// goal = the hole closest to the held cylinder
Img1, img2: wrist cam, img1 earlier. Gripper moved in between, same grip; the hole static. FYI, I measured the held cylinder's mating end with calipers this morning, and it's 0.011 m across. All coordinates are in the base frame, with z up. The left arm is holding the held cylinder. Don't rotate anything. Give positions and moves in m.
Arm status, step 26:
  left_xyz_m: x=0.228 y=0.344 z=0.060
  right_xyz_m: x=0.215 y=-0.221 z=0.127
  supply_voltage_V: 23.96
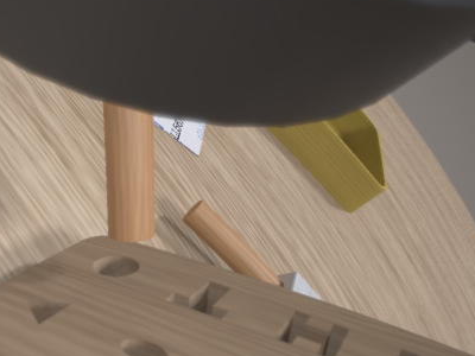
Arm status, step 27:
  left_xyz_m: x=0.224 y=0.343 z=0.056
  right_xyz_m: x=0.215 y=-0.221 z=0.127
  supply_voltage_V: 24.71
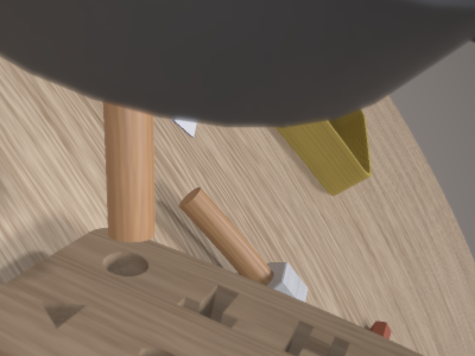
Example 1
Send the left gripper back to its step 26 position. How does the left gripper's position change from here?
x=0.004 y=0.001 z=0.004
